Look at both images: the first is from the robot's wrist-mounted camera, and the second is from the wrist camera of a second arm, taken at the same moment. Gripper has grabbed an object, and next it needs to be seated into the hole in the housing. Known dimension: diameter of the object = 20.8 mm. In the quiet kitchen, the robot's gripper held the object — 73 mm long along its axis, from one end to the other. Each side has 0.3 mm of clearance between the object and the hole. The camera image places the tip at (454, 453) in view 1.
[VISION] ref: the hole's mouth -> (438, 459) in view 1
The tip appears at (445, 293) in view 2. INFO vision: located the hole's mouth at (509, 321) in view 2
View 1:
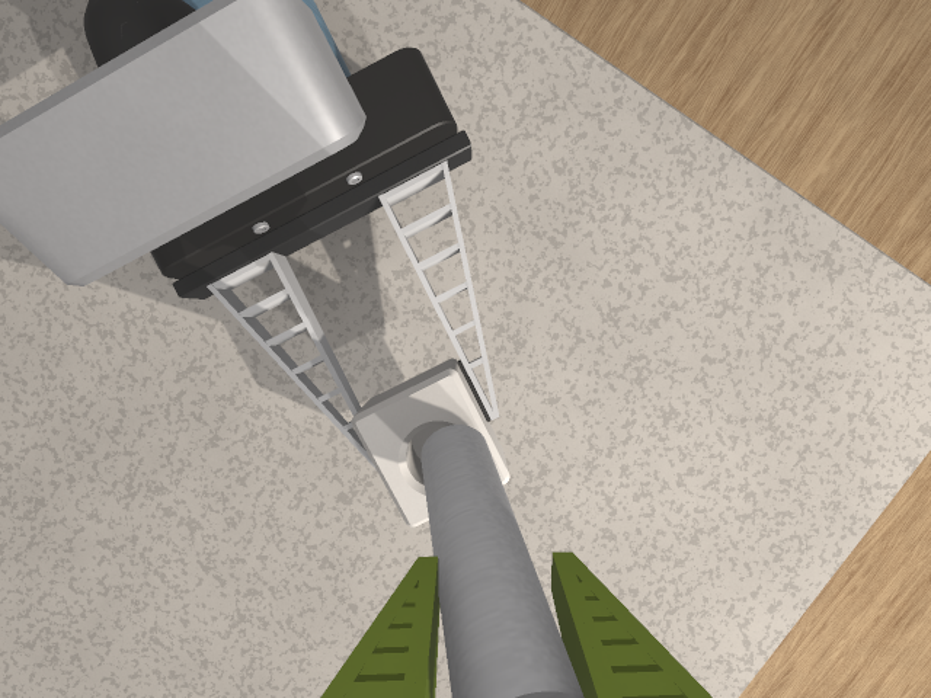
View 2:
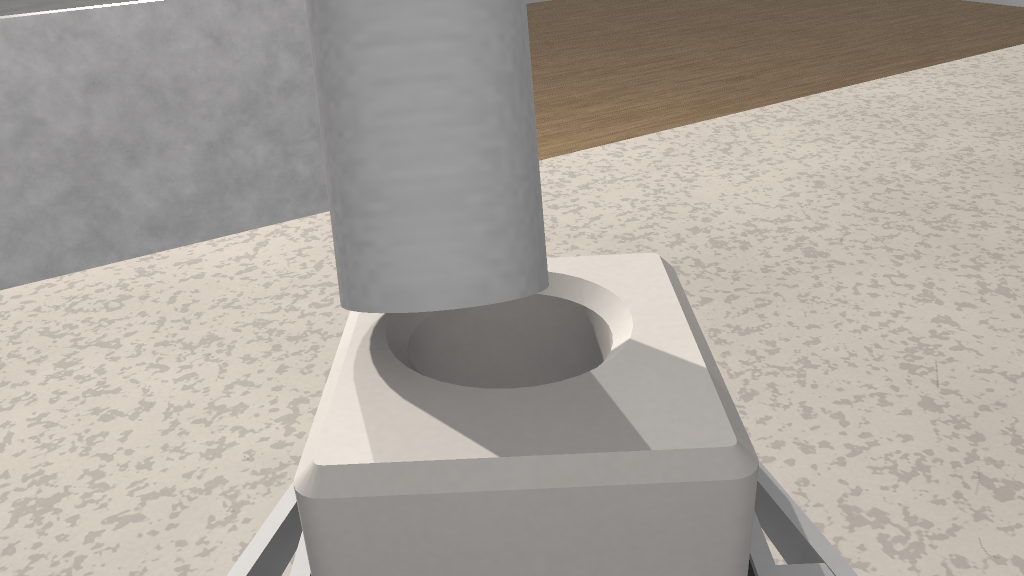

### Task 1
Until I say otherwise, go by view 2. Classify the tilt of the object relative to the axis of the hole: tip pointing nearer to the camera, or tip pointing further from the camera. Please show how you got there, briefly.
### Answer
If it were straight, the object would be seen about 64° from end-on
It's seen about 82° from end-on
Its back end leans 82 - 64 = 18° further from the camera, so its tip points nearer to the camera
=> nearer

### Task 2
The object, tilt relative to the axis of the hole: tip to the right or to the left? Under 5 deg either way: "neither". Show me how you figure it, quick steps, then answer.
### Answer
Tip at (445, 293)
20 mm back along its center line: (425, 90)
If it were straight, that would be at (428, 94)
The difference has a component of 4.8 px to the left
At about 10.72 px/mm, that's 4.8 / 10.72 = 0.4 mm
Its back end leans asin(0.4 / 20) = 1° that way, so its tip points to the right
=> neither
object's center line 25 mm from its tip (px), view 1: (469, 512)
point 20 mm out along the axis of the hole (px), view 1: (434, 487)
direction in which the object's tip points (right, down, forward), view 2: [0.09, 0.99, 0.14]
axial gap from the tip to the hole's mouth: 3.9 mm
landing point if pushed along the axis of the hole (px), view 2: (448, 327)
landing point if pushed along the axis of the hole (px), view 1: (455, 449)
